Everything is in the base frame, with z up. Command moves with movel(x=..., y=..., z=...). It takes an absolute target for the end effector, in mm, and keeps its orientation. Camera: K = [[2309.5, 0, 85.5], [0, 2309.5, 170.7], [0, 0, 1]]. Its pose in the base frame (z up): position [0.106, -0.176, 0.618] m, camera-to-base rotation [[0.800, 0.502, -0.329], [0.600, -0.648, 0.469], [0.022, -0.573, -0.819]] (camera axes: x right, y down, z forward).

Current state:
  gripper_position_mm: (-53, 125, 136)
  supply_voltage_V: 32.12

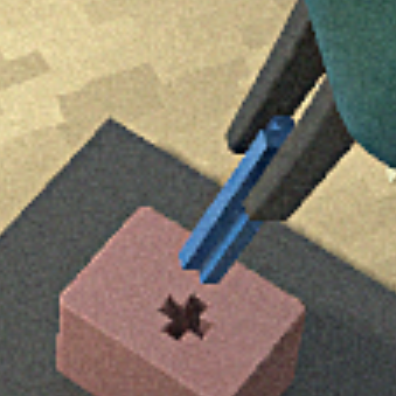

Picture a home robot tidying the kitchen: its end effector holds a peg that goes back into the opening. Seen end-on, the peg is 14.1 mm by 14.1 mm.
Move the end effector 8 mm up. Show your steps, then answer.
Now at (-53, 125, 136)
Move by (0, 0, 8)
x: -53 + 0 = -53
y: 125 + 0 = 125
z: 136 + 8 = 144
=> movel(x=-53, y=125, z=144)
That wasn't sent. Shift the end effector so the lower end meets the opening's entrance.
movel(x=-53, y=119, z=115)
